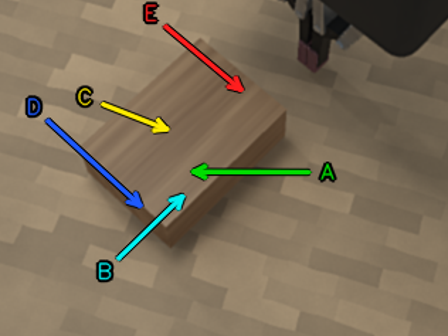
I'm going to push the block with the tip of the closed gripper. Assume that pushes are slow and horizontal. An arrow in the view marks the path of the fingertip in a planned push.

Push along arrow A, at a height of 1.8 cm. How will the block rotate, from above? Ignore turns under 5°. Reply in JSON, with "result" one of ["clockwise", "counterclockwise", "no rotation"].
{"result": "clockwise"}
